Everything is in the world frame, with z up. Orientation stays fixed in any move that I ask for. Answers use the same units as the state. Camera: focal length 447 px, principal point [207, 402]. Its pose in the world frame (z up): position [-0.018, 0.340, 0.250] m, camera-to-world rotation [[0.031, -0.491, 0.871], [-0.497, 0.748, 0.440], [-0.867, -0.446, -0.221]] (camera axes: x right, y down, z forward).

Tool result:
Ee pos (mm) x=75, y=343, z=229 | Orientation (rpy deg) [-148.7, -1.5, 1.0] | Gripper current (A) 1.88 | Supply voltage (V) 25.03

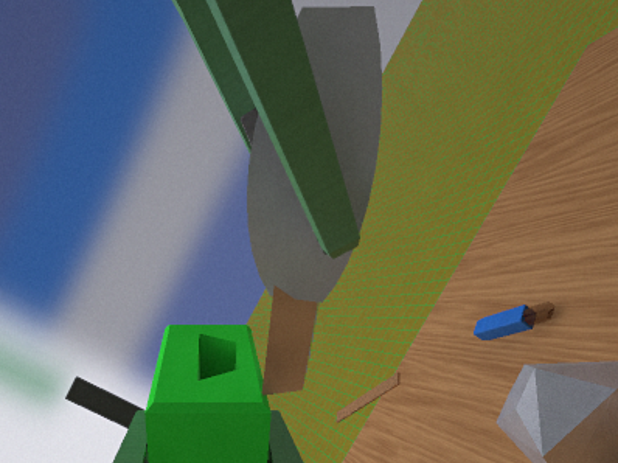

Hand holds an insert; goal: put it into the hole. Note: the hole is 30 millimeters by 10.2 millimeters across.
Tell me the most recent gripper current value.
1.88 A

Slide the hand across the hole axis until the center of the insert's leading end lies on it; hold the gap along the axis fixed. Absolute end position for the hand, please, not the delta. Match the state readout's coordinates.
x=86, y=351, z=243
